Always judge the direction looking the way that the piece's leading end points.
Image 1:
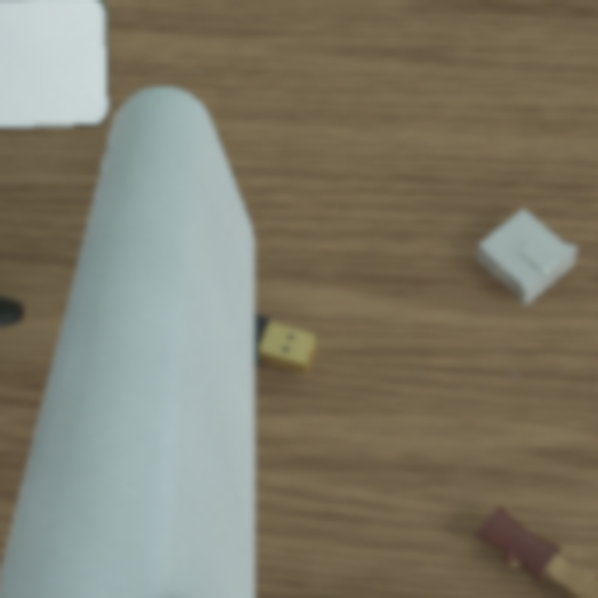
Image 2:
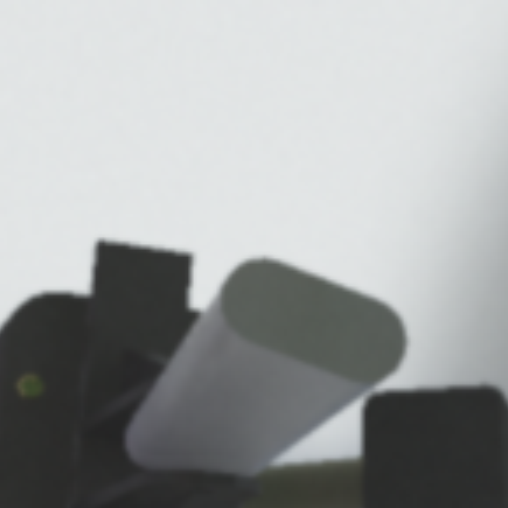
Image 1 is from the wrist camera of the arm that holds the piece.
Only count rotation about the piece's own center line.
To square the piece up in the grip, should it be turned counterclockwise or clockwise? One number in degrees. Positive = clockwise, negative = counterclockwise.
15.5

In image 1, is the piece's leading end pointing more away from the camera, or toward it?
Away

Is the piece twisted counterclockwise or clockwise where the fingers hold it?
Counterclockwise
